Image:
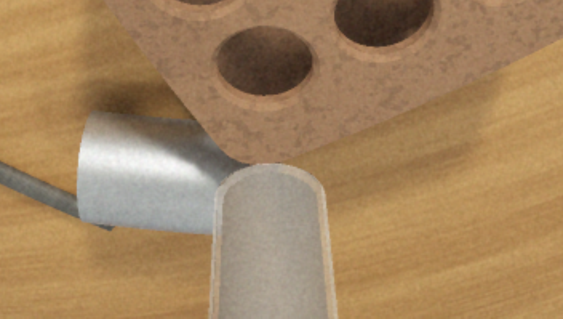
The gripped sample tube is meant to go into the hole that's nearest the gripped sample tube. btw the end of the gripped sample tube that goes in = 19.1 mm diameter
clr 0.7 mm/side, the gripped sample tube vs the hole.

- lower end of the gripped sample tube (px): (269, 196)
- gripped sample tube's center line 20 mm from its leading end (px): (272, 290)
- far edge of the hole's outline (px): (265, 107)
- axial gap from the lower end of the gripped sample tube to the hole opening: 32 mm
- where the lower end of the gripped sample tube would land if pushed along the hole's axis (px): (267, 81)

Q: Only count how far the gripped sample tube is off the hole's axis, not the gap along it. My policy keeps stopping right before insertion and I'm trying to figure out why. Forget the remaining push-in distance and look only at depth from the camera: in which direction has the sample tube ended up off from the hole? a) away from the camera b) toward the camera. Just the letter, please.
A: a
